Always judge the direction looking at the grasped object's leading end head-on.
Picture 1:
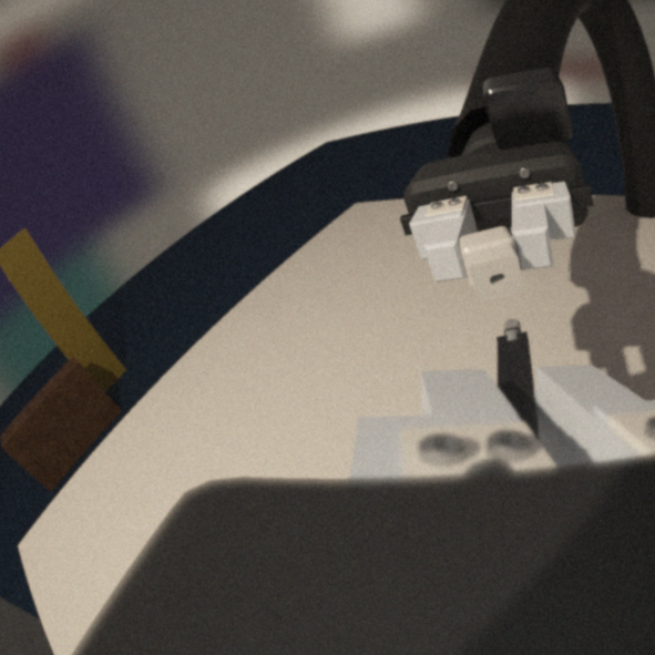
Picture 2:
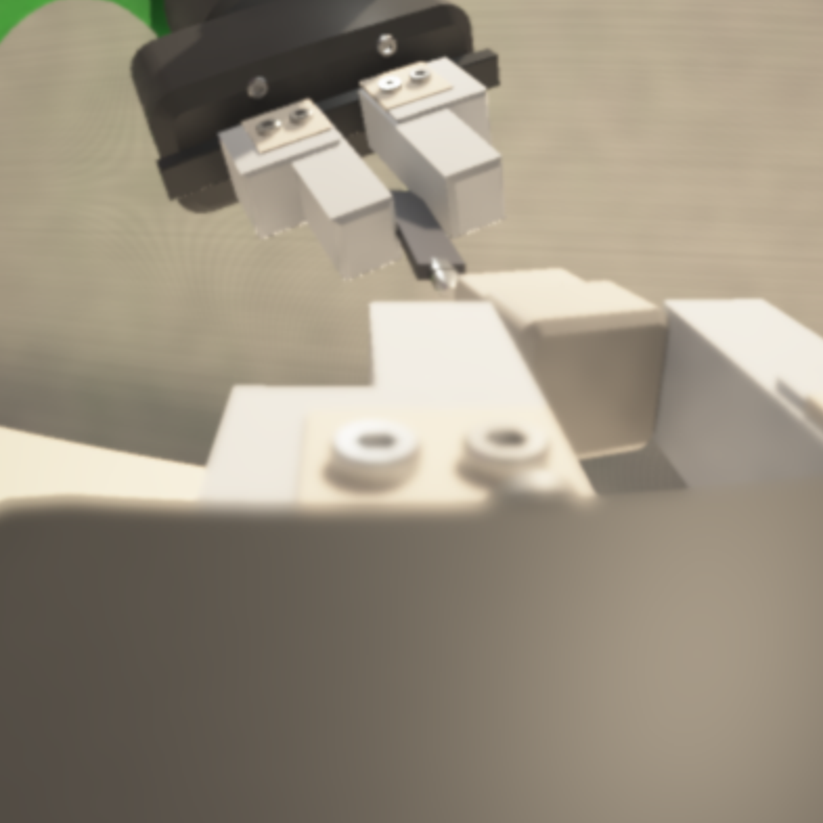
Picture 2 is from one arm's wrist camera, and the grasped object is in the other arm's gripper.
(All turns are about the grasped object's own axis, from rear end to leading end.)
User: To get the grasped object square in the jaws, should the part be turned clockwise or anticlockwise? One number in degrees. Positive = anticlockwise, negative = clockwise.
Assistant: 18
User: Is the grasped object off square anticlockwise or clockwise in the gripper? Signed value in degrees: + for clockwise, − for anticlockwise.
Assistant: 18
